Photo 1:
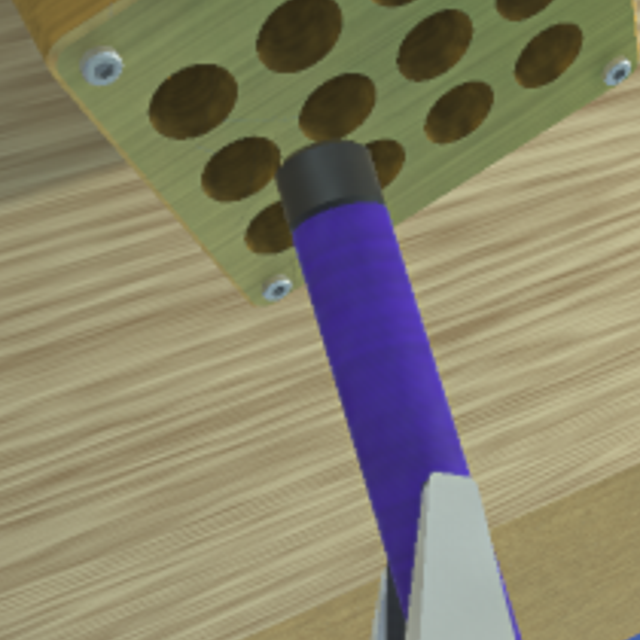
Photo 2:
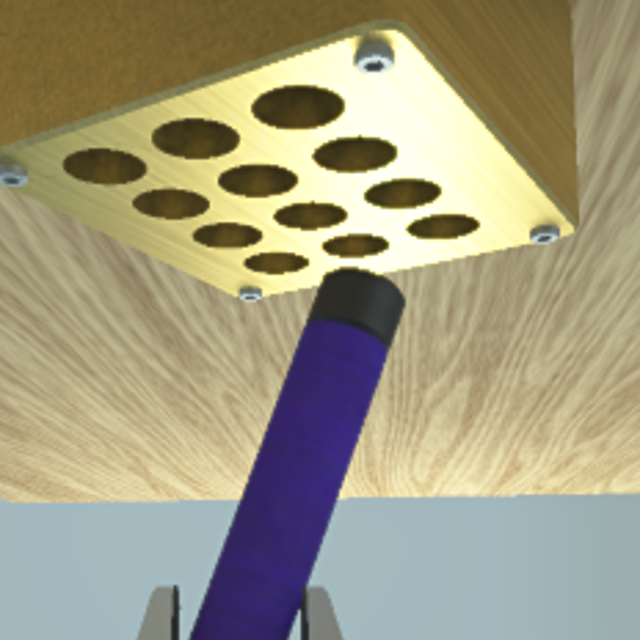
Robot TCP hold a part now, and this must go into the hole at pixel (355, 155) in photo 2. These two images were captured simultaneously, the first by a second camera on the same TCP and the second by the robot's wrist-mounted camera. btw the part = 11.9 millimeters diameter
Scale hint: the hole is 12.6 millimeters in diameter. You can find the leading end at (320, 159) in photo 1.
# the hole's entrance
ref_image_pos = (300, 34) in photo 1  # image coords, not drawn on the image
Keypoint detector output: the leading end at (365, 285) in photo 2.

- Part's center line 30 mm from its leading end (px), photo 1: (391, 393)
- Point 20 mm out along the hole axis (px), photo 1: (370, 137)
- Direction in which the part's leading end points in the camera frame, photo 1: [-0.29, -0.94, 0.16]
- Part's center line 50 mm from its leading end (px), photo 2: (240, 633)
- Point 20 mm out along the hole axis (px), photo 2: (356, 288)
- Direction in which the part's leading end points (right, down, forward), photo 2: [0.34, -0.92, 0.19]
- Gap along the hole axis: 22.4 mm
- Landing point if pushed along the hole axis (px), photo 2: (363, 128)
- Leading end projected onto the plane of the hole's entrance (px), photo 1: (242, 39)

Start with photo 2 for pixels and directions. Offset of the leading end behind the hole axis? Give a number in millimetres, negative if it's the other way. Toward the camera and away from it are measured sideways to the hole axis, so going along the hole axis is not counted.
-8.3

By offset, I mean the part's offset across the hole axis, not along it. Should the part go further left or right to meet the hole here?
left

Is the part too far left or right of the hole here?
right

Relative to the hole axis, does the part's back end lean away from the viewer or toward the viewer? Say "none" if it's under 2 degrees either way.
Toward

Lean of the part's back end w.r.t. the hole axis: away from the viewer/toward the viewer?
Toward

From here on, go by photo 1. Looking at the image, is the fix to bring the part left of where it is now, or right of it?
The fix is to bring it right.

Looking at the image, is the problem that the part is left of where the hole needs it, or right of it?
It's left of it.

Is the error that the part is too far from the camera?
No

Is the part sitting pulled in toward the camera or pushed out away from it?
Pulled in toward the camera, 5.2 mm.
